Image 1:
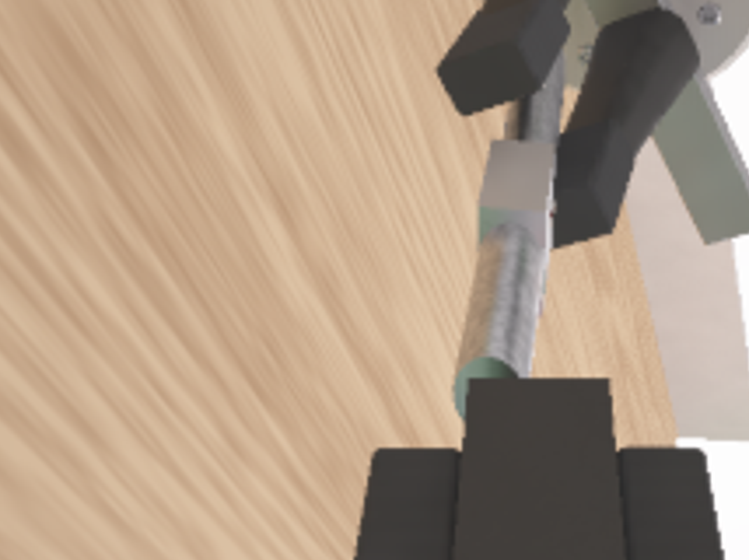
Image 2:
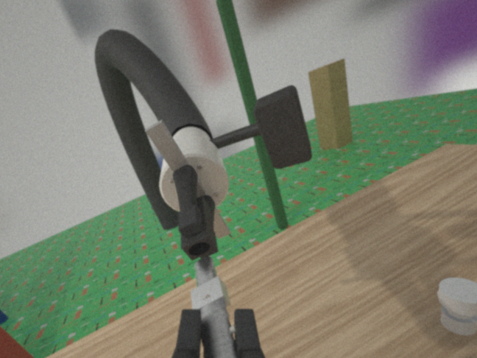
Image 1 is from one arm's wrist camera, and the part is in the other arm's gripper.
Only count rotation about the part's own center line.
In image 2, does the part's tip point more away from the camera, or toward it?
away
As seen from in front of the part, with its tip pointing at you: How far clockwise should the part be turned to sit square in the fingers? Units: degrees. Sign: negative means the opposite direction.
-29
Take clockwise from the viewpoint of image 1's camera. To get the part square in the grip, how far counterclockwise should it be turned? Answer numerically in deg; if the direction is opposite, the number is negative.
29
